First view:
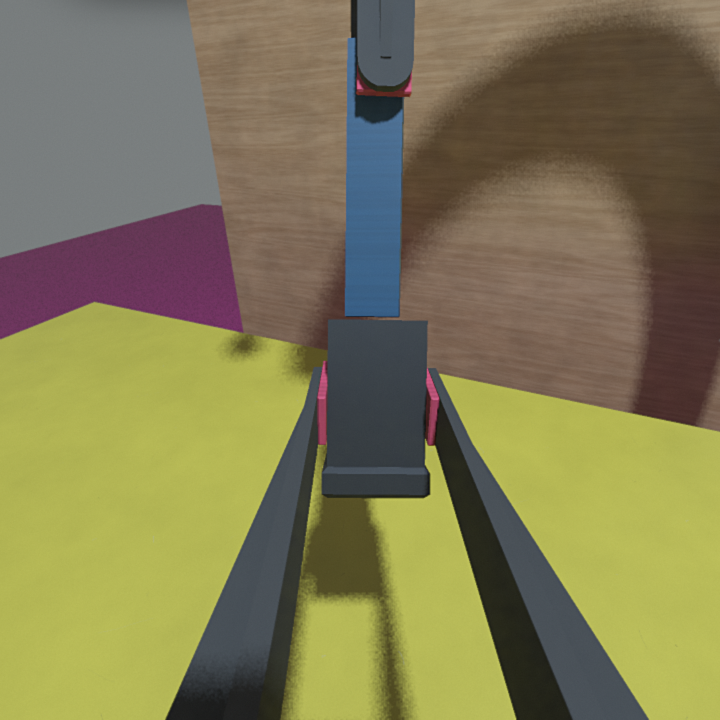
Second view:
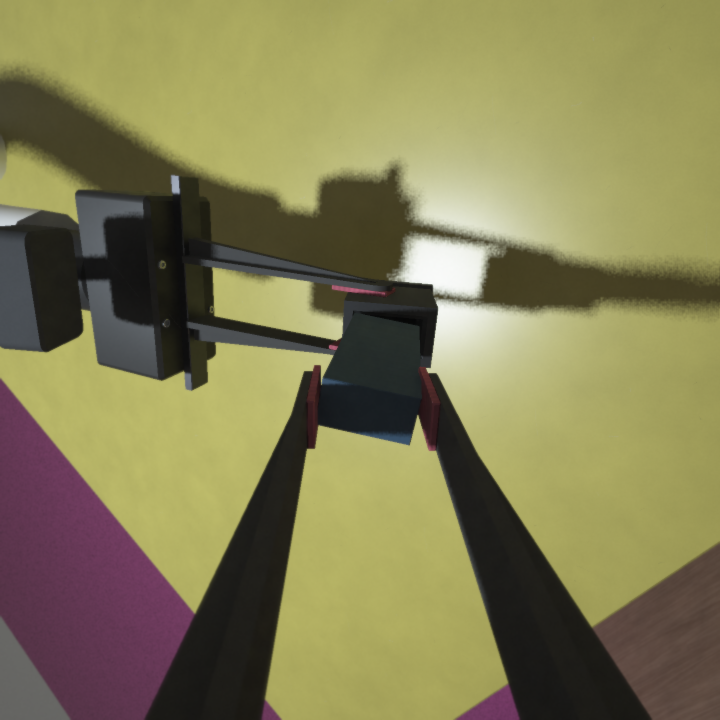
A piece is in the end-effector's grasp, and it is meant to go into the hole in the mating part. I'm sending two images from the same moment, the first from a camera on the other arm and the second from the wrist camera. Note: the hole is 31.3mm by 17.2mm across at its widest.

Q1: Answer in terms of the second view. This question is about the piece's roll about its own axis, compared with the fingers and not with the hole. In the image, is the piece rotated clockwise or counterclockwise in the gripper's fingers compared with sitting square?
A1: clockwise
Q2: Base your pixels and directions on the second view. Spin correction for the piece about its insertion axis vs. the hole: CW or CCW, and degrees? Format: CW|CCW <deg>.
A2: CCW 6.6
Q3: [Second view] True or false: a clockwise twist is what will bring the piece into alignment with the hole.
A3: False
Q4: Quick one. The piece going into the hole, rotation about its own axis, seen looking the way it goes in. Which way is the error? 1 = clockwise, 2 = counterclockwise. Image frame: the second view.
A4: 1
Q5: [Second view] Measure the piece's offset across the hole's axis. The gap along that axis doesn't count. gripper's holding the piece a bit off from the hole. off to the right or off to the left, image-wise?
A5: to the left
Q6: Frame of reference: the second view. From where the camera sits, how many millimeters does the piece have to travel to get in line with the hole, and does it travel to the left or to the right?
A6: 2.3 mm, to the right
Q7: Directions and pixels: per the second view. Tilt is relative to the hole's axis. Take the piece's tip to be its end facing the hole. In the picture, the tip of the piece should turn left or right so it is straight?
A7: left
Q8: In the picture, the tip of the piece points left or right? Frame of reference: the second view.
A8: right
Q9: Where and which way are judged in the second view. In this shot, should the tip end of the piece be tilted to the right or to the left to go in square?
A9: It should be tilted to the left.
